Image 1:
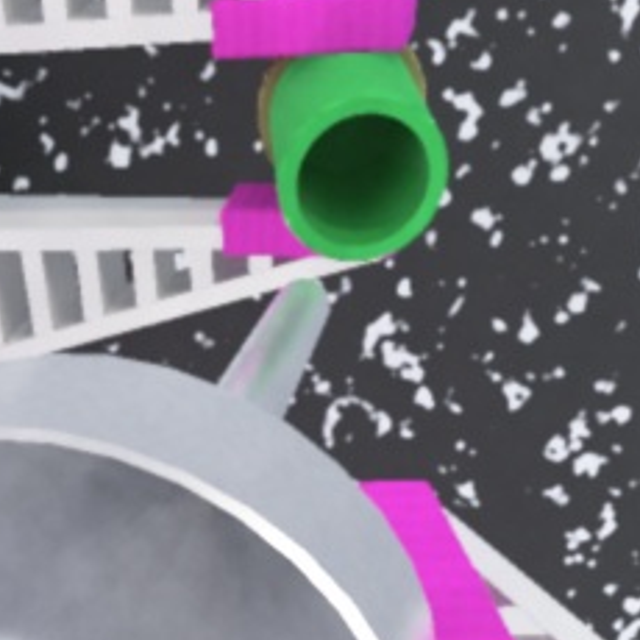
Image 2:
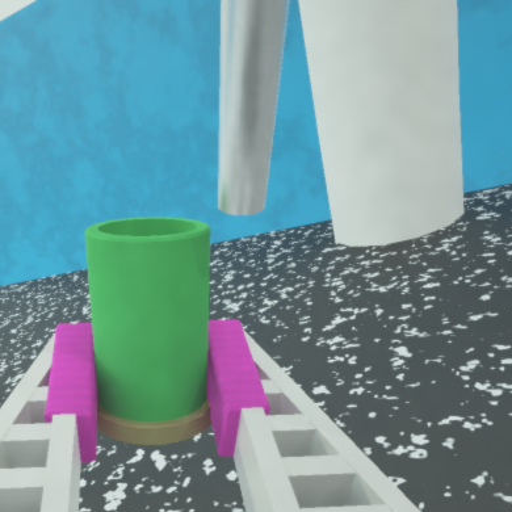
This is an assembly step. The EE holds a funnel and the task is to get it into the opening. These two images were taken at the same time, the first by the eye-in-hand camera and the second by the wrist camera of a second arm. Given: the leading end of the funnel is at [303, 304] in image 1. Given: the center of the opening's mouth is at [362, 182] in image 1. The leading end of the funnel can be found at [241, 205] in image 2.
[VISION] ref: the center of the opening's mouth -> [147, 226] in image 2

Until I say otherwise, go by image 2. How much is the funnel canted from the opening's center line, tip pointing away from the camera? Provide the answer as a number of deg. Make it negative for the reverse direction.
15
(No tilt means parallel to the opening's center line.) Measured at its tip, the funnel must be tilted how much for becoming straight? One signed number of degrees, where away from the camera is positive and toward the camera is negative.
-15°
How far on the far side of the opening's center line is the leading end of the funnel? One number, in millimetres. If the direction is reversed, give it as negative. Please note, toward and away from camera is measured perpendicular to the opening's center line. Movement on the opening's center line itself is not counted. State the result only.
-5.1
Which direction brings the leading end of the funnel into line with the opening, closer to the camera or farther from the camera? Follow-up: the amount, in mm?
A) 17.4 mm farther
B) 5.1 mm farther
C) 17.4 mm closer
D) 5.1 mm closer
B
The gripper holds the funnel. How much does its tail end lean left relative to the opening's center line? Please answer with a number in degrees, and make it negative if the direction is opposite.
0
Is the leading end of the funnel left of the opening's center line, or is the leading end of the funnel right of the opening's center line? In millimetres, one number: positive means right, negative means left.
13.2
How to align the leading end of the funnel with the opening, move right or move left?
left
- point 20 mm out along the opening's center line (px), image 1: [382, 248]
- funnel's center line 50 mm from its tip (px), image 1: [180, 528]
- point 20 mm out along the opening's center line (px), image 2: [142, 69]
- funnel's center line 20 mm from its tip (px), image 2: [253, 28]
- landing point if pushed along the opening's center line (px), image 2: [239, 231]
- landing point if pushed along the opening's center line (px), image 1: [301, 292]
